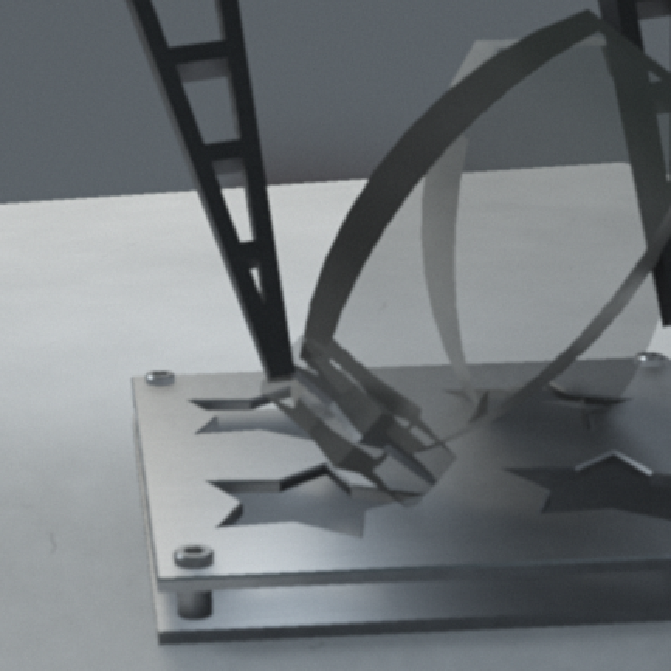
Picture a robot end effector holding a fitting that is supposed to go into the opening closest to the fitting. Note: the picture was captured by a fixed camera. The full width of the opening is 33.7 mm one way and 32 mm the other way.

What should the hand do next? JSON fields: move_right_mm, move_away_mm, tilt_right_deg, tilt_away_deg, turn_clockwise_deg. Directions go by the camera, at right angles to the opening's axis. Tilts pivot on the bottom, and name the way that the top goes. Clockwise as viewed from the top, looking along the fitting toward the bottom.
{"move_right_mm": -4.1, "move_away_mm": -1.1, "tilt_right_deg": -39, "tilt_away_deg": -4, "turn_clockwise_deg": -28}
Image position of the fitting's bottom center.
[333, 443]
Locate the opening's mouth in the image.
[306, 499]
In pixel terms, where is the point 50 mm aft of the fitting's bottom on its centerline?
[551, 184]
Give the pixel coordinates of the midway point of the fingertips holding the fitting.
[481, 350]
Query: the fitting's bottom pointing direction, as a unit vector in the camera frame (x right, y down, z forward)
[-0.61, 0.75, 0.23]
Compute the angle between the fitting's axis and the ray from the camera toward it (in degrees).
79°
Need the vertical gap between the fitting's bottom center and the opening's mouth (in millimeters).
8.7 mm
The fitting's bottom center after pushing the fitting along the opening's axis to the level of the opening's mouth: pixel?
[333, 496]
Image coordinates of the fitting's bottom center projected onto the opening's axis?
[306, 445]
